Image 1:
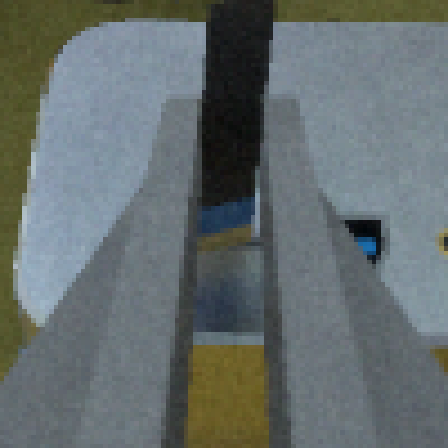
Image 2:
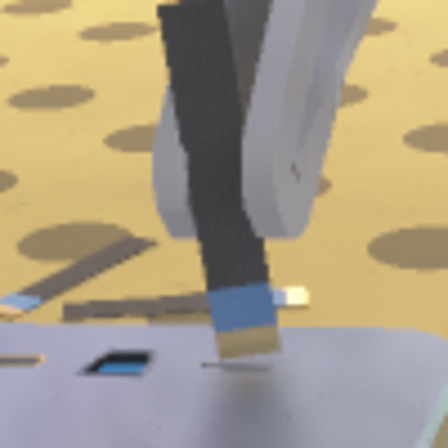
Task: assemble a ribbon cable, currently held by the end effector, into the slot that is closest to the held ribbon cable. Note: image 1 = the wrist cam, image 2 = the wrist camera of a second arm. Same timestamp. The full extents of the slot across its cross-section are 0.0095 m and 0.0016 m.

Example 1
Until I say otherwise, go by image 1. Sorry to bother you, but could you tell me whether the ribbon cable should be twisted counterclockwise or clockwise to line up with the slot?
Clockwise
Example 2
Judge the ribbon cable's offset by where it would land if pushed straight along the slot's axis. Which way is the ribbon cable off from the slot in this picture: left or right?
left
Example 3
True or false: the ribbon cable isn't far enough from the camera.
True
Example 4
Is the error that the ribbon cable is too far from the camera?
No
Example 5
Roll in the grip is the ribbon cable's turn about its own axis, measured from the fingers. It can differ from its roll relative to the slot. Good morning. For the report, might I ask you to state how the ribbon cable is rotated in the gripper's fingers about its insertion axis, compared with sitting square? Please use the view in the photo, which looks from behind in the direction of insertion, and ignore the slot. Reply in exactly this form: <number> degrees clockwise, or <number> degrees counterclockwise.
18 degrees counterclockwise
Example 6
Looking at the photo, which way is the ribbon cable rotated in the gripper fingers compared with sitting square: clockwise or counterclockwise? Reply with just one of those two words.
counterclockwise
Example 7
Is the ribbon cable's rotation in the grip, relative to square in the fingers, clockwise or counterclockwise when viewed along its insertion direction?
Counterclockwise
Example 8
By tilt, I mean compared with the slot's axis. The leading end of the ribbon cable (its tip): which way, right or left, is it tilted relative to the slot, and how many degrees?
Left, 3°
